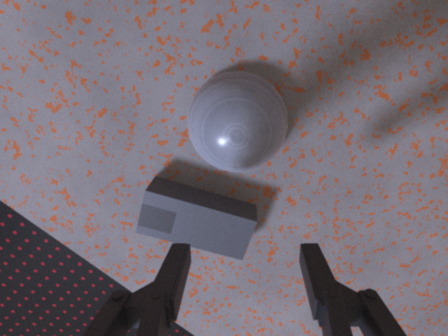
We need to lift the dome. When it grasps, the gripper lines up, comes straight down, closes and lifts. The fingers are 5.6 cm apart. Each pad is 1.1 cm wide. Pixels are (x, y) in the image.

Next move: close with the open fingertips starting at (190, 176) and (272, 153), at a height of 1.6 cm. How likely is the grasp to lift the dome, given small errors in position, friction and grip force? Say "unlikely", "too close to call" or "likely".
unlikely
